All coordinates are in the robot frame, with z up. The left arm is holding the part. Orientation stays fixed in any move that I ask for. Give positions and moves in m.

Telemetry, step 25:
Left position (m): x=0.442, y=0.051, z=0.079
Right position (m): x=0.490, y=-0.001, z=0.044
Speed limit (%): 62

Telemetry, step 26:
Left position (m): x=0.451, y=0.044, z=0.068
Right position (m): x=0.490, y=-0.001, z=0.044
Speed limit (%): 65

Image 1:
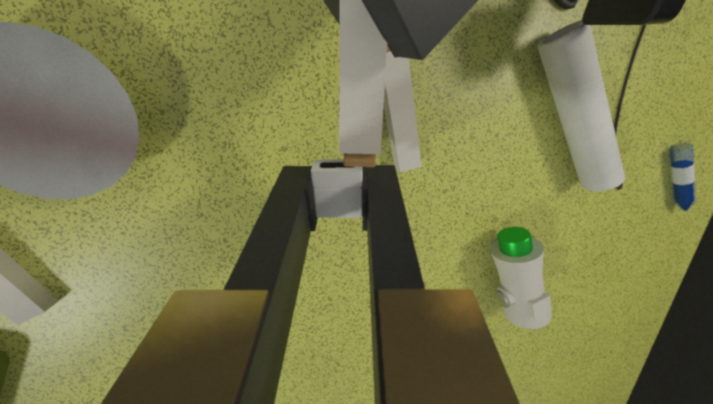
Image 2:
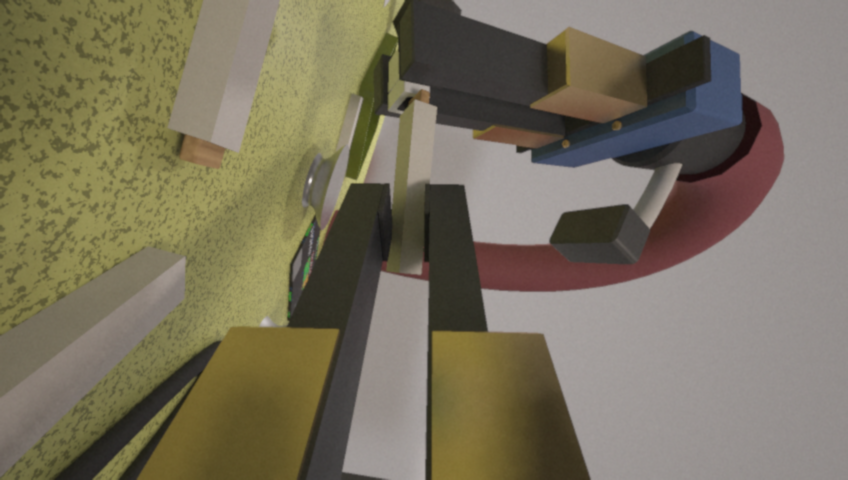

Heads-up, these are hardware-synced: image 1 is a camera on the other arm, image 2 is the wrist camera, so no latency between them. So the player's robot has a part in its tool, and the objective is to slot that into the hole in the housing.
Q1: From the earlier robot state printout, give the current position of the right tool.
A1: x=0.490, y=-0.001, z=0.044
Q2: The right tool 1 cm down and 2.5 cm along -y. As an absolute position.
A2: x=0.490, y=-0.026, z=0.034
